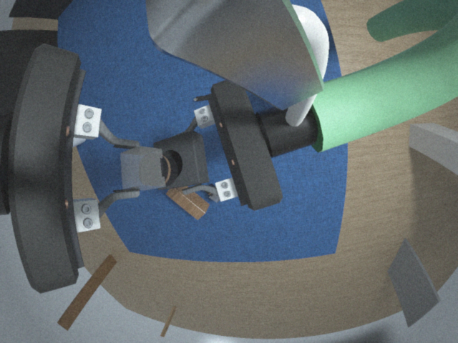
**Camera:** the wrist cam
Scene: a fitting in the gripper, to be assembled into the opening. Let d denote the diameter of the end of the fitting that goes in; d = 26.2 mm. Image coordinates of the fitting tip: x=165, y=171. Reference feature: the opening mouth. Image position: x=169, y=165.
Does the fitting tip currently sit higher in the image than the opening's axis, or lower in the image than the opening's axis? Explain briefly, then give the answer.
Tip at x=165, y=171, opening at x=169, y=165
Gap along the axis ≈ 5.1 mm
Pushed straight in, it lands at x=169, y=171
Its miss has a component of 6.7 px toward the bottom of the picture
Scale that way ≈ 1.13 px/mm
Offset = 6.7 / 1.13 = 5.9 mm
Final answer: Lower
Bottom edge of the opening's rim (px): x=168, y=180
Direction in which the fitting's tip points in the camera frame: [0.29, 0.06, 0.96]
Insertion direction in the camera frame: [0.28, 0.03, 0.96]
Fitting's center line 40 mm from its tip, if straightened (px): x=132, y=169
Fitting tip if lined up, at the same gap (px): x=166, y=164
